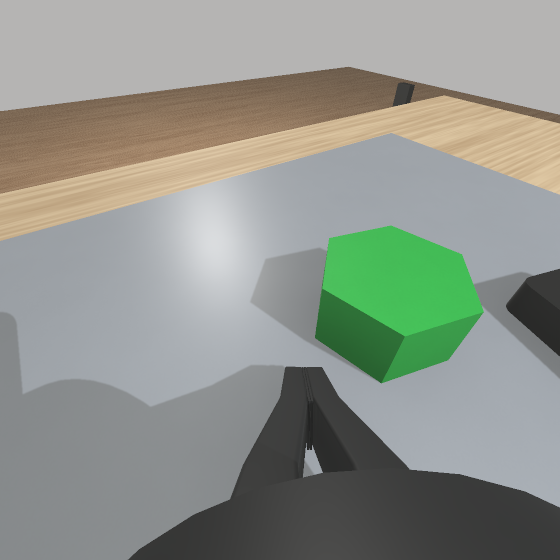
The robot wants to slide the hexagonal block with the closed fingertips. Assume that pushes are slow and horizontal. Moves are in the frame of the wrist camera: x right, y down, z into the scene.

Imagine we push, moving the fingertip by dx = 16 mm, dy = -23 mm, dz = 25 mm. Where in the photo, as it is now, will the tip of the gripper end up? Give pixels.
(333, 318)

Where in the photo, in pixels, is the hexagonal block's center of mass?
(386, 297)

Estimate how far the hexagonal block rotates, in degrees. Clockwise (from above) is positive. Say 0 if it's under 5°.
15

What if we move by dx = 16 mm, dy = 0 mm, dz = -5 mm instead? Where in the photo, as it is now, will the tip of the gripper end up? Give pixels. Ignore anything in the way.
(347, 391)

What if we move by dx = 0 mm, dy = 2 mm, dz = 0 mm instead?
(303, 391)

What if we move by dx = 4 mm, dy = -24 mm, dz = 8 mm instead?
(312, 321)
